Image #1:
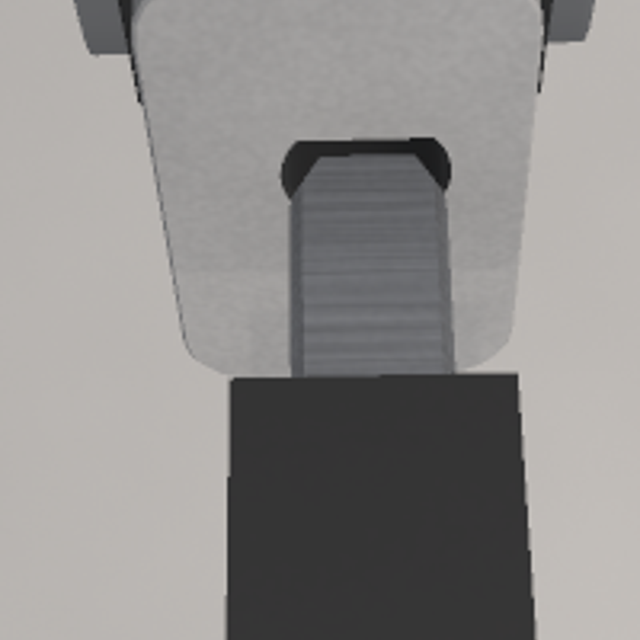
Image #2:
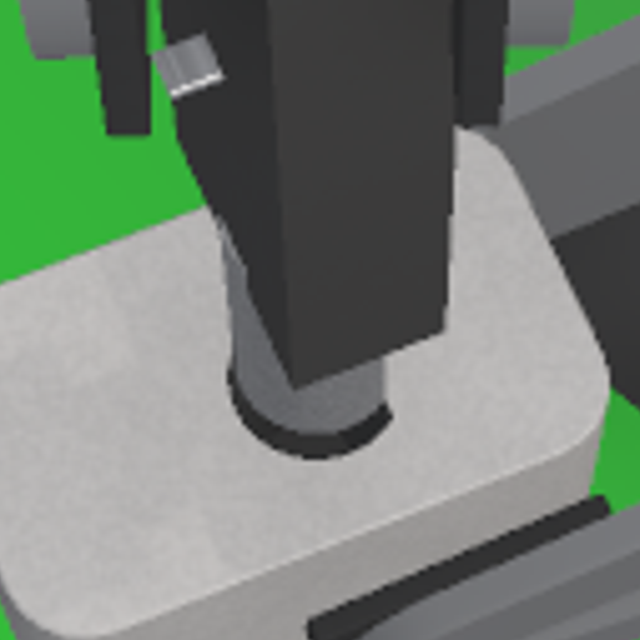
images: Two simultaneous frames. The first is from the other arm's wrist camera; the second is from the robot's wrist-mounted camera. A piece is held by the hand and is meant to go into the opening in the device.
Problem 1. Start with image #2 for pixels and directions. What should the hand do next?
It's lined up and straight, so guide it straight in.
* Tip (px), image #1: (367, 177)
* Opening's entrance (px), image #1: (366, 175)
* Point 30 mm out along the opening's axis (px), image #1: (381, 537)
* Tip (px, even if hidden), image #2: (316, 377)
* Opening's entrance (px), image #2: (316, 377)
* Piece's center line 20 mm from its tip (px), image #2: (310, 240)
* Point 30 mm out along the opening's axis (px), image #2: (308, 165)
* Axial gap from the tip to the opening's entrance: 0.000 m
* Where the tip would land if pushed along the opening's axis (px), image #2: (316, 378)
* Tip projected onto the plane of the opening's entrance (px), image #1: (367, 175)

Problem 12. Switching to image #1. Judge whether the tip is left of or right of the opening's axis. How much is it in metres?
0.000 m
